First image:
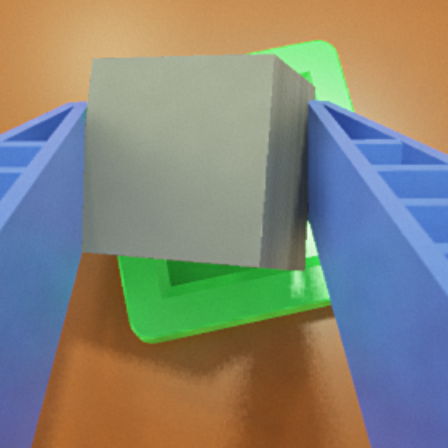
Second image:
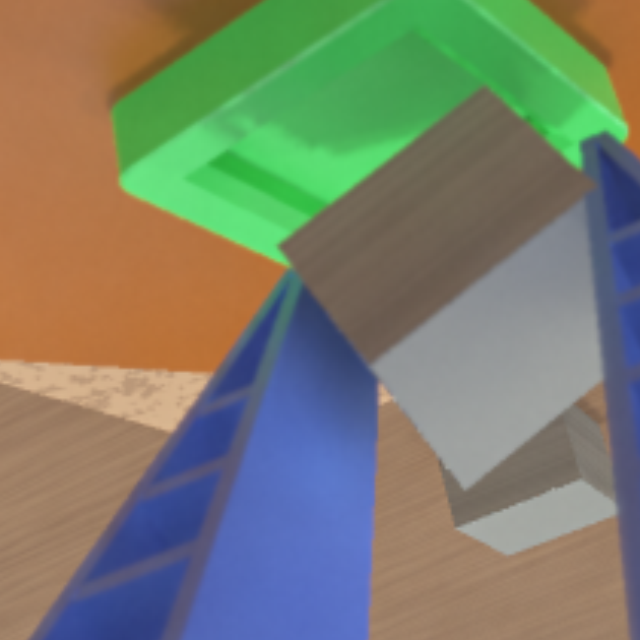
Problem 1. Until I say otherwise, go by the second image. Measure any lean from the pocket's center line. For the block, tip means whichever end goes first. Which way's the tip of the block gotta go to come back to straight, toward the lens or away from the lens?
Toward

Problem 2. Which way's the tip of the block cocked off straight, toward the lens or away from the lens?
Away

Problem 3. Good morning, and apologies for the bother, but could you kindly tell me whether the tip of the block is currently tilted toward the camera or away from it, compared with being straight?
Away

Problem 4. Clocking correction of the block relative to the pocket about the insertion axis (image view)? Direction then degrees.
CCW 19 deg

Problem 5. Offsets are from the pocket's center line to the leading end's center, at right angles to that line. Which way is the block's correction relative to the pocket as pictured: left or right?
Left

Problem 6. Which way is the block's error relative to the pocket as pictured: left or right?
Right

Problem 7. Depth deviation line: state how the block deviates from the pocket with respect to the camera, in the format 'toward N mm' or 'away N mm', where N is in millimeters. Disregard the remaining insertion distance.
toward 3.4 mm

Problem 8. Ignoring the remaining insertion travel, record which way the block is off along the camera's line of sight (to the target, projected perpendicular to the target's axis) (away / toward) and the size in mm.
Toward, 3.4 mm

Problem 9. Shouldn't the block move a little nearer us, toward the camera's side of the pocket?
No

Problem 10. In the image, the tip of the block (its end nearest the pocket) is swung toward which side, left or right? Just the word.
left

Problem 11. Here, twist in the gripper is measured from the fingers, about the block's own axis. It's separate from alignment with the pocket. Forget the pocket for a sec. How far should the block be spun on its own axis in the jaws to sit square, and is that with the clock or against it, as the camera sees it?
6 degrees against the clock

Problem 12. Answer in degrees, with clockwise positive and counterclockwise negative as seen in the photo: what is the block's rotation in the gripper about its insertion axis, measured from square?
+6°
